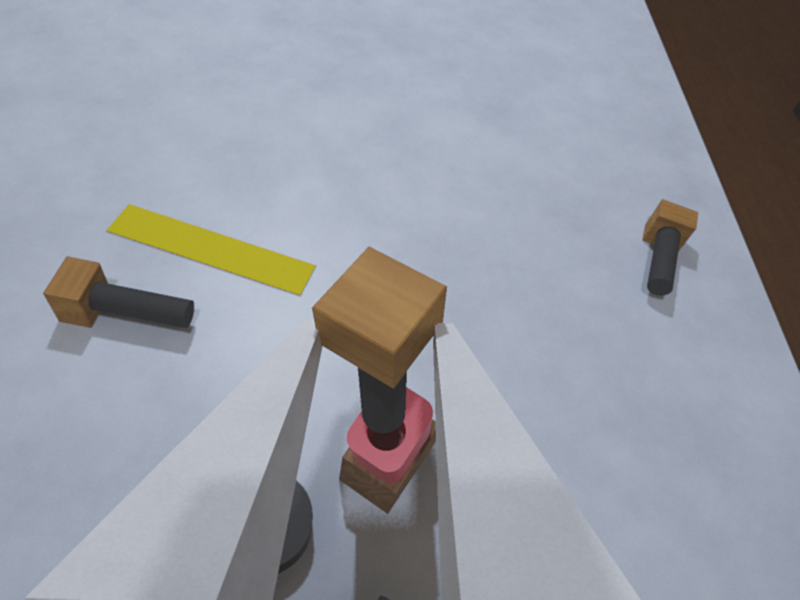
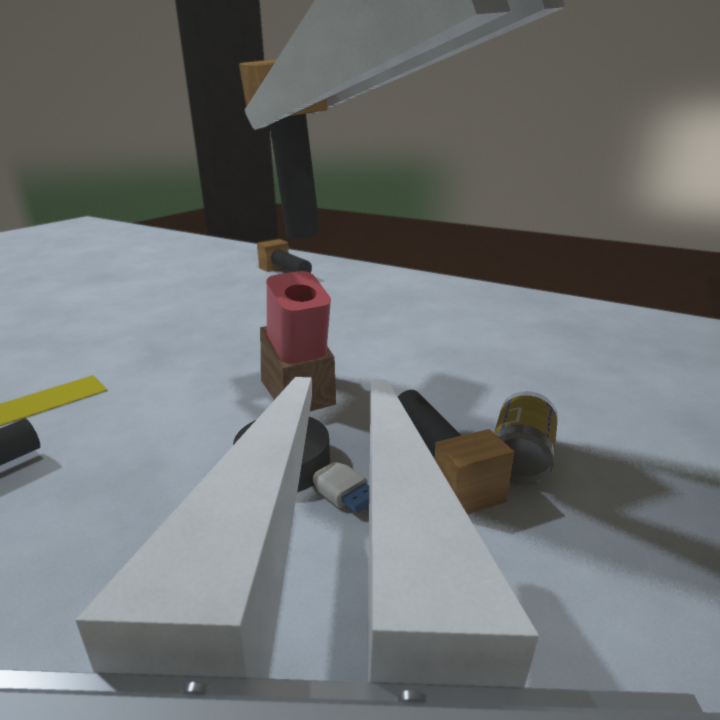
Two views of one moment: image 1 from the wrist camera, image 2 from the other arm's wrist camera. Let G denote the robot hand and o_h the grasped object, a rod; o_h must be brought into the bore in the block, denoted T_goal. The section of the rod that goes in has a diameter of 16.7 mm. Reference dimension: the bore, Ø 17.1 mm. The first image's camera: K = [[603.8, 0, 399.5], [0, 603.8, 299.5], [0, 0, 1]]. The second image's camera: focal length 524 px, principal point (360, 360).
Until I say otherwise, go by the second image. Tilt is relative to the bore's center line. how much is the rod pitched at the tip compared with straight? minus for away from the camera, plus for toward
+8°

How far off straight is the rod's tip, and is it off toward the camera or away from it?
8°, toward the camera

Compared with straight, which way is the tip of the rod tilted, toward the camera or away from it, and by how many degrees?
Toward the camera, 8°

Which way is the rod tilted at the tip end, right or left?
Right

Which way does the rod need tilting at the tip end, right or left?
Left
